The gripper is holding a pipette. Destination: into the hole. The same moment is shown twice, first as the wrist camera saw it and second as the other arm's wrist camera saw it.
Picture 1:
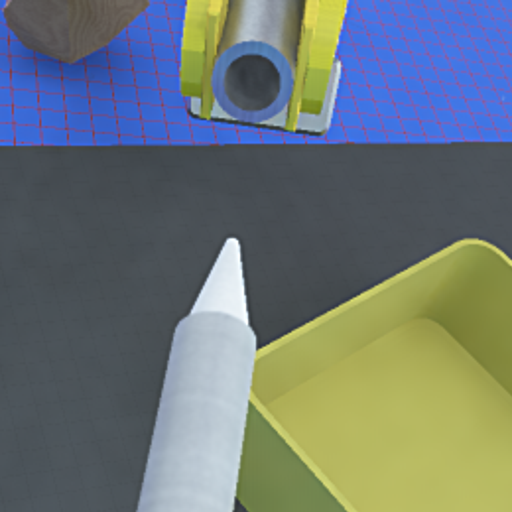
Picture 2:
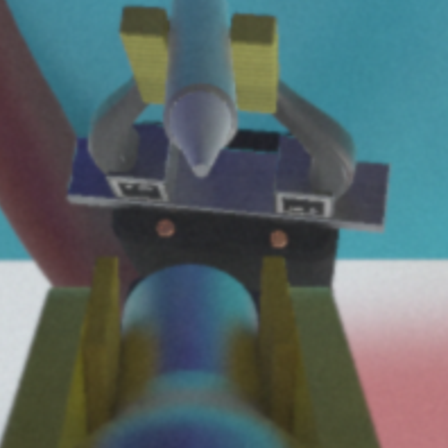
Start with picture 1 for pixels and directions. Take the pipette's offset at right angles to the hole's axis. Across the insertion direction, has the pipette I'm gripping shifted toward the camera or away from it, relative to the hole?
It has shifted away from the camera.

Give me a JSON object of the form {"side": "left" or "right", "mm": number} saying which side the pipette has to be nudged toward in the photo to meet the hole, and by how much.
{"side": "left", "mm": 1.8}
